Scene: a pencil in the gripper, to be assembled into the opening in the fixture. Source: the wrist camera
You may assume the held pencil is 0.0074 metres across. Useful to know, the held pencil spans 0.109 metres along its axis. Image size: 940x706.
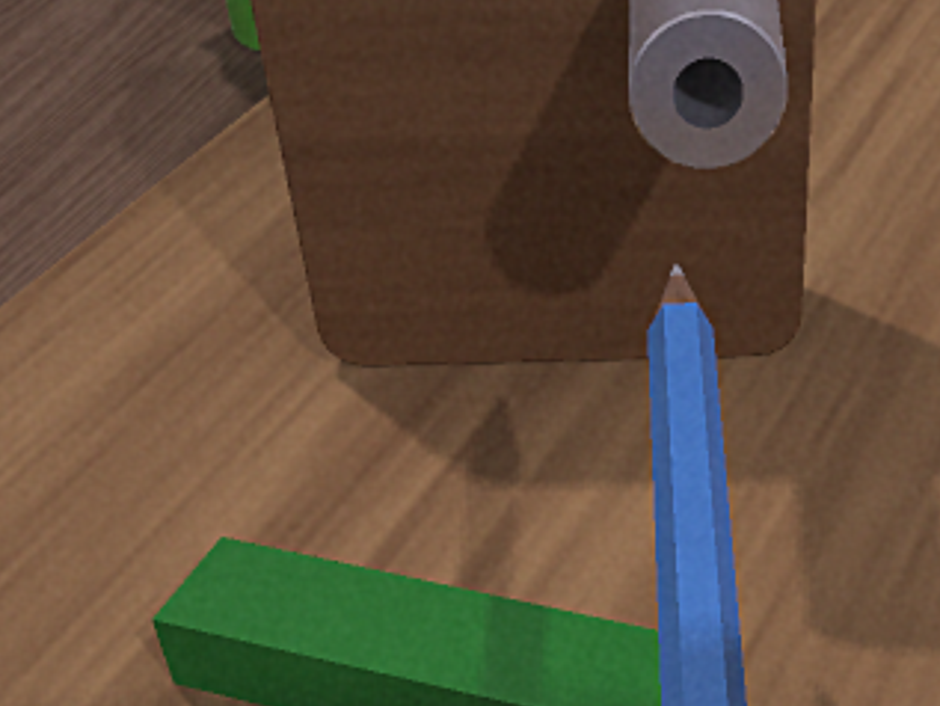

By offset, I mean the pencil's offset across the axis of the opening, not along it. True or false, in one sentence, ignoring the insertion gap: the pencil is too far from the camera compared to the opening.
True, it is too far from the camera.

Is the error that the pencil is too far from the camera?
Yes

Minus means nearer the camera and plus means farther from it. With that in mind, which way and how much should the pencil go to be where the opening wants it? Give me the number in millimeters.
-13.4 mm

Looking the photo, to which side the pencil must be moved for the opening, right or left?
Right

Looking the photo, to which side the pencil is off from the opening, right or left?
Left

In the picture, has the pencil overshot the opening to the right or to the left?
It has overshot to the left.
